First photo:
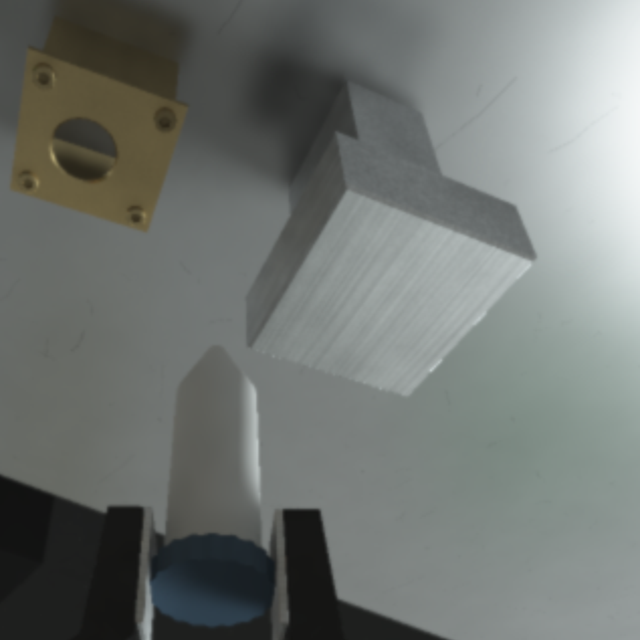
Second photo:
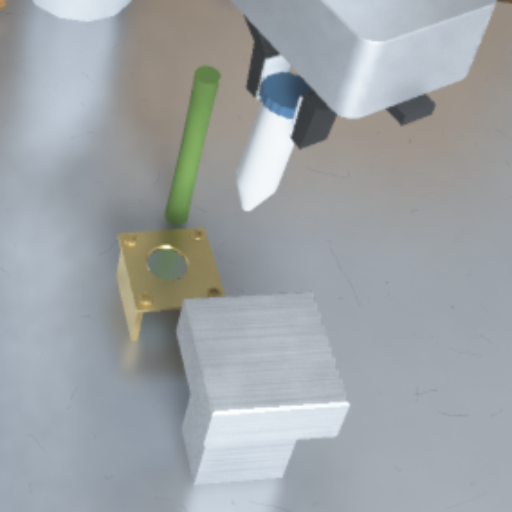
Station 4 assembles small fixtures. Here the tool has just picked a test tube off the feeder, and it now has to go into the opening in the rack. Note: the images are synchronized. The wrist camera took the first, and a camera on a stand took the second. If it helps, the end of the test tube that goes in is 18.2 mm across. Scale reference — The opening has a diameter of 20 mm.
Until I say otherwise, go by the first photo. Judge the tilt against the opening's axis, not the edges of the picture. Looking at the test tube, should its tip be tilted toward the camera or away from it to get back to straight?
toward
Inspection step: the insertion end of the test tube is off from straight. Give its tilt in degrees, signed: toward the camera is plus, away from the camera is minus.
-5°
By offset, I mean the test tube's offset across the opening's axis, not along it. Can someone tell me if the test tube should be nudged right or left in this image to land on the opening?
It should be nudged left.
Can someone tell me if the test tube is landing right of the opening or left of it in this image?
It's landing right of it.
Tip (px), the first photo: [216, 352]
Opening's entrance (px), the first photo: [83, 152]
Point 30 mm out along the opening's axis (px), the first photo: [71, 207]
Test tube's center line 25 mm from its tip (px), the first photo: [215, 425]
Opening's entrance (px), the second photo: [167, 262]
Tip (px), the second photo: [246, 207]
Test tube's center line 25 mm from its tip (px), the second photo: [261, 166]
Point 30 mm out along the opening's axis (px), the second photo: [176, 223]
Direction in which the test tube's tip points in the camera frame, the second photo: [-0.17, 0.74, 0.64]
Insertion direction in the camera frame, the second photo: [-0.09, 0.72, 0.69]
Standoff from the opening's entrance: 8.76 cm
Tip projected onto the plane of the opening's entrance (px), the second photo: [212, 328]
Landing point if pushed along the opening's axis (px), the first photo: [219, 155]
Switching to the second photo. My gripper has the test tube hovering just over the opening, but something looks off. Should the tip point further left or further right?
Further right.
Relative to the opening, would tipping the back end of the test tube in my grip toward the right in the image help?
No
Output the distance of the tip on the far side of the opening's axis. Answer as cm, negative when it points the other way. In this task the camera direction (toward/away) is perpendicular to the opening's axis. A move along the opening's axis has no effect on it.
-3.15
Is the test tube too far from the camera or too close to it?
Too close to the camera, by 31.5 mm.
